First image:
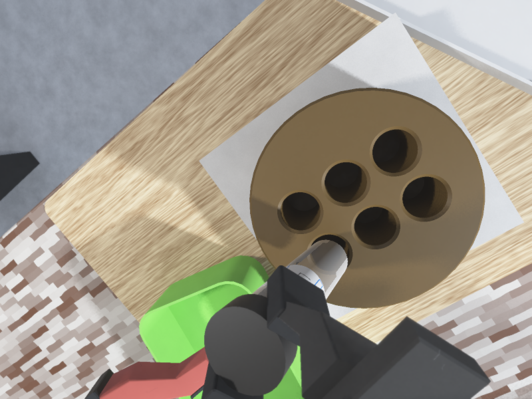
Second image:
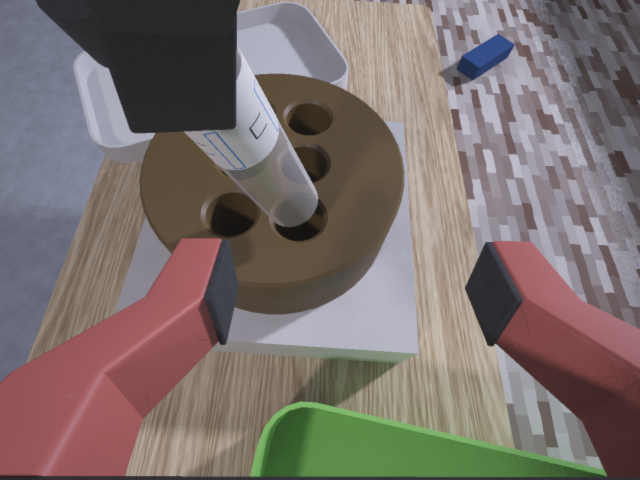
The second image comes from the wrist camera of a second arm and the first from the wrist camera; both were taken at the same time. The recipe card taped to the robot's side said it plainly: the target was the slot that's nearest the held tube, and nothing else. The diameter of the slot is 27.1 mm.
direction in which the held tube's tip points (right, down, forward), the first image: [0.42, -0.11, 0.90]
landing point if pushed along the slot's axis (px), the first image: (327,251)
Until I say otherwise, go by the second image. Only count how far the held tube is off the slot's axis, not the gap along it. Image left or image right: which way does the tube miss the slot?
Image left
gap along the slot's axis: 13.7 mm
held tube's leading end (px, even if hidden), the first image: (327,259)
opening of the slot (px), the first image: (329,254)
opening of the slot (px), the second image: (298,216)
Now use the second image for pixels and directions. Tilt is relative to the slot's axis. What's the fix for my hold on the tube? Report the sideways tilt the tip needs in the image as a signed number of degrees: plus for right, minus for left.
-16°
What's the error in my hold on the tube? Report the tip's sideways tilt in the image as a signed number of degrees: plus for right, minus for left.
16°
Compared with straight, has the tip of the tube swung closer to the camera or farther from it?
farther
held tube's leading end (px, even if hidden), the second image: (292,202)
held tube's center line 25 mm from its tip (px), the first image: (316,271)
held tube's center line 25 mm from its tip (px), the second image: (274,179)
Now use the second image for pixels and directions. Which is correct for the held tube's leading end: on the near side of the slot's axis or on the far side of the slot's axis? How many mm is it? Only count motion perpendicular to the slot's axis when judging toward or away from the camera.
0.2 mm to the far side
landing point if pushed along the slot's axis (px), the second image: (293,216)
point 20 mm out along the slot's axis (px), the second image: (297,195)
